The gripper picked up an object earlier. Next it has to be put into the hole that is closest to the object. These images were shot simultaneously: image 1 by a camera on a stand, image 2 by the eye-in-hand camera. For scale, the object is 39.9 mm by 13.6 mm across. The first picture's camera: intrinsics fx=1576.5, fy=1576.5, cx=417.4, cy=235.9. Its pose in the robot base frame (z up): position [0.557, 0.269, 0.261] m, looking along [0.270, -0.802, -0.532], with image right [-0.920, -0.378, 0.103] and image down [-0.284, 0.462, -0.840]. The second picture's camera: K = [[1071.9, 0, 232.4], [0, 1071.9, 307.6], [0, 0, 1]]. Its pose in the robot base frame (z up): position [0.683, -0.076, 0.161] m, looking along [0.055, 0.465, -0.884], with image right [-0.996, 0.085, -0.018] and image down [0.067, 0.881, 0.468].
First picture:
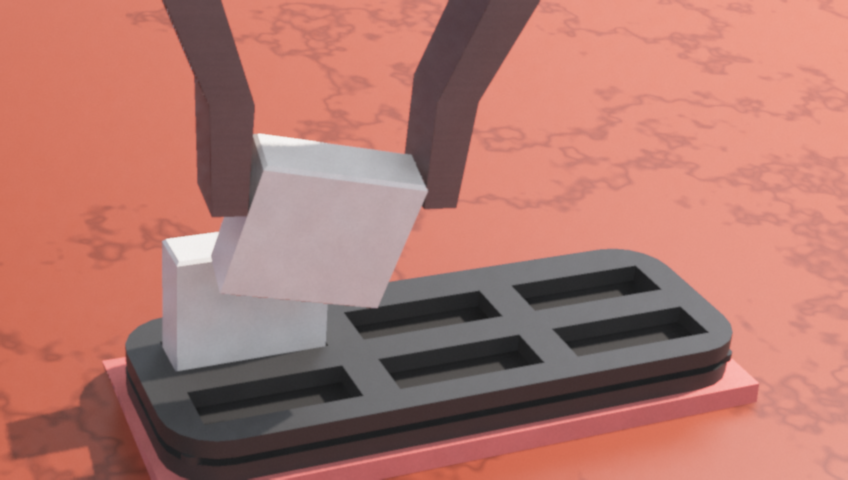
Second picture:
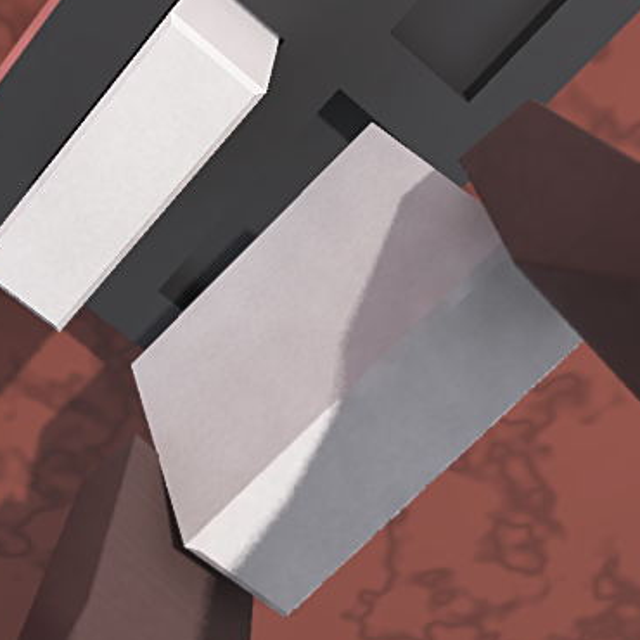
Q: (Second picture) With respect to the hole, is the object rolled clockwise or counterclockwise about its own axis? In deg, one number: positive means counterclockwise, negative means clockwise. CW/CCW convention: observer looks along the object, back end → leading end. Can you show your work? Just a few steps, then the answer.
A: Across its leading end, its midline runs from [175, 388] to [400, 164]
Matched to the hole, that would run from [187, 397] to [389, 153]
So it's rolled about 6° clockwise
Answer: -6
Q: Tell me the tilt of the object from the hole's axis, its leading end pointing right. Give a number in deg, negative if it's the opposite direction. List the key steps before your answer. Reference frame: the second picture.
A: Leading end at [285, 278]
30 mm back along its center line: [367, 397]
If it were straight, that would be at [272, 402]
The difference has a component of 94.1 px right
At about 10.57 px/mm, that's 94.1 / 10.57 = 8.9 mm
Its back end leans asin(8.9 / 30) = 17° that way, so its leading end points left
Answer: -17
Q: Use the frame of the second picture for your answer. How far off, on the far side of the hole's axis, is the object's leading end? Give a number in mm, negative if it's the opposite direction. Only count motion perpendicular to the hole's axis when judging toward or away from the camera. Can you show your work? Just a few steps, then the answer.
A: The second picture: leading end at [285, 278], hole at [282, 226]
The first picture: leading end at [293, 284], hole at [275, 394]
Let g be the gap along the axis, d the offset away from the second picture's camera, and s the offset to the right in the second picture
s ≈ 1.2 mm
In the second picture it looks 6.2 mm out along the axis: 0.35 g + 0.94 d - 0.01 s = 6.2
In the first picture it looks 26.3 mm out along the axis: 0.83 g - 0.45 d - 0.32 s = 26.3
Solving: g = 29.7 mm, d = -4.5 mm
Answer: -4.5
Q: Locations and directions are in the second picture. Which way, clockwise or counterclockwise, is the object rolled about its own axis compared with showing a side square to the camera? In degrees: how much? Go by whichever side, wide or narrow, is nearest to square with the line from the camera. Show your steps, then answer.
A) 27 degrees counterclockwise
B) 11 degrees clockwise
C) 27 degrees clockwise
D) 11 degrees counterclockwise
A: Across its leading end, its midline runs from [175, 388] to [400, 164]
Square to the camera, that would run from [155, 368] to [417, 187]
So it's rolled about 11° counterclockwise
Answer: D
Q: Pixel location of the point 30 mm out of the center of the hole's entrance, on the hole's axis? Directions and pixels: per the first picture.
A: [279, 289]
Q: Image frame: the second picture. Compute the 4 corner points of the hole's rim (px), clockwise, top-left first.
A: [339, 88], [417, 156], [231, 349], [157, 290]
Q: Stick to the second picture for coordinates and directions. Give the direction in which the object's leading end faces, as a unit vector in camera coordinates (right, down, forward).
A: [-0.22, -0.40, 0.89]
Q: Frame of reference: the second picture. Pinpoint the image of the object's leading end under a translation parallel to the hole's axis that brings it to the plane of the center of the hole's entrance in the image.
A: [293, 198]
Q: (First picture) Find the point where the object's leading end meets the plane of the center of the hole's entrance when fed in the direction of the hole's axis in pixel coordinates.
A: [289, 387]
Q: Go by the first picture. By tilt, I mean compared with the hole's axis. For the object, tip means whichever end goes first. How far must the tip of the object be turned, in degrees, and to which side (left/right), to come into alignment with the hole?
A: 15 degrees, right
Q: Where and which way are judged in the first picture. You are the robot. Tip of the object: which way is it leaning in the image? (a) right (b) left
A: b
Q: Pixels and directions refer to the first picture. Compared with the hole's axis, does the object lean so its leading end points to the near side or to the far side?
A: Far side
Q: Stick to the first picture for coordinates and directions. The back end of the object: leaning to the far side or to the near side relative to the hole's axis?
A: Near side
